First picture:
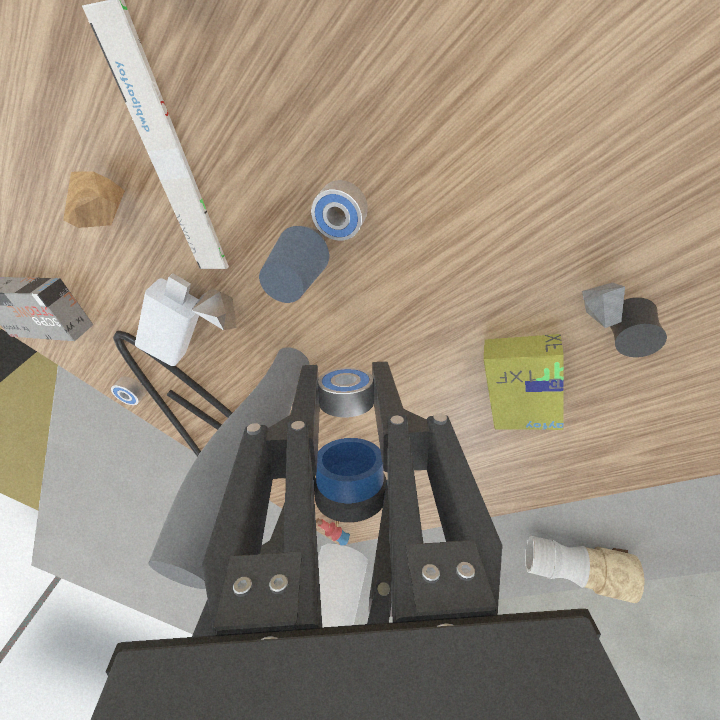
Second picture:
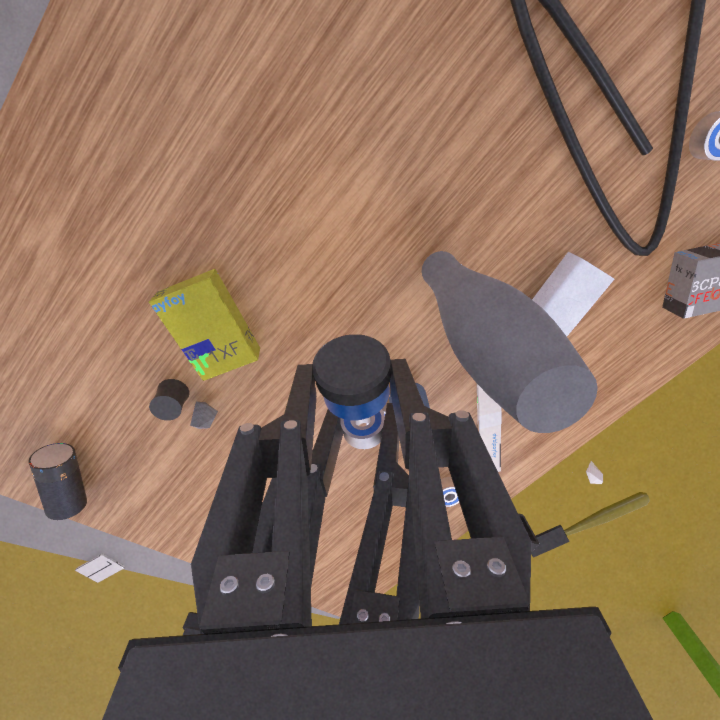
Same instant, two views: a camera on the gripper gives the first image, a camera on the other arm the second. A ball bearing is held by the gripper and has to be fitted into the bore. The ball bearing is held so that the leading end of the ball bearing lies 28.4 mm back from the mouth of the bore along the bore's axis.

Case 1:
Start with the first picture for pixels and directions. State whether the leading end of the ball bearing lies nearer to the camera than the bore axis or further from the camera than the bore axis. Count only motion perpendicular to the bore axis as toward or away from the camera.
further

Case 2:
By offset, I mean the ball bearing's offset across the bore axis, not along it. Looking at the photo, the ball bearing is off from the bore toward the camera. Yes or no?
No
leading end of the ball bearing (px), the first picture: (346,402)
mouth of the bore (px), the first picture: (349,457)
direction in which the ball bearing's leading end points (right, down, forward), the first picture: [0.03, 0.91, 0.42]
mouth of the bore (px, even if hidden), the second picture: (356,392)
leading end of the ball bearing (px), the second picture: (362,419)
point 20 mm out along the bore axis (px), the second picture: (360,414)
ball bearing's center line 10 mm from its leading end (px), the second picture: (364,428)
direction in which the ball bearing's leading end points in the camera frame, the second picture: [-0.10, -0.64, -0.76]
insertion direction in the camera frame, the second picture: [-0.10, -0.64, -0.76]
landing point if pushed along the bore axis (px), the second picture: (357,387)
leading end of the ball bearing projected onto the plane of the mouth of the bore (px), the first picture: (349,454)

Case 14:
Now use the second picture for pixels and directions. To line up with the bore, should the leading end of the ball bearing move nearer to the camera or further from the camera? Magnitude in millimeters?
nearer, 2 mm

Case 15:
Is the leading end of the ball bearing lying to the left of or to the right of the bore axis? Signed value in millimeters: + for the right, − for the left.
1
